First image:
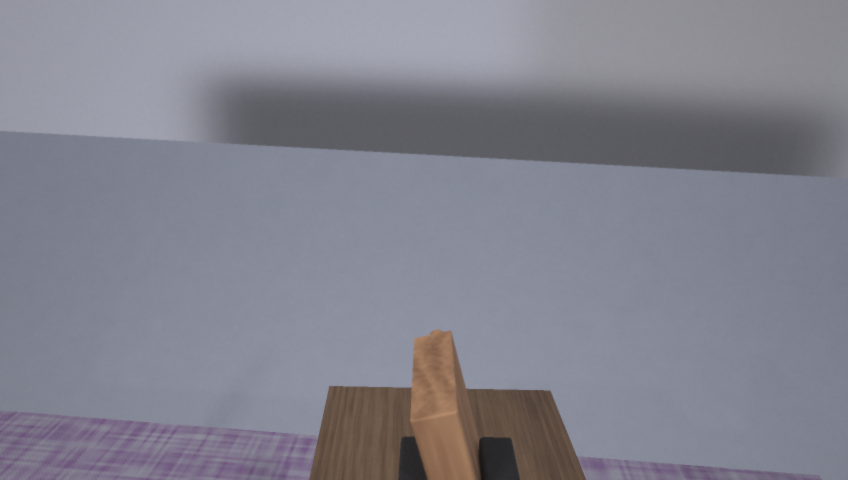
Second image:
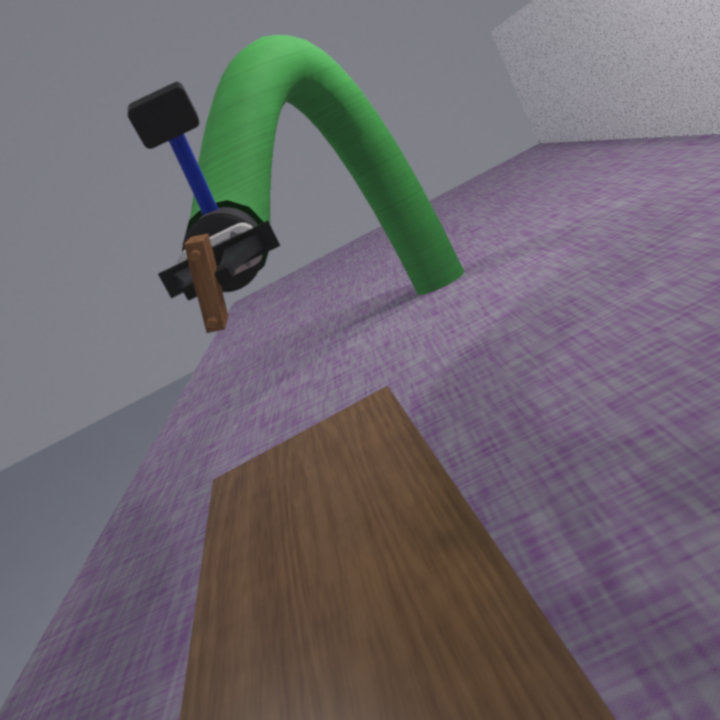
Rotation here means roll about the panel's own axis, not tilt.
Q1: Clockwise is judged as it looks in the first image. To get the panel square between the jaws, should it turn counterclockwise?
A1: no
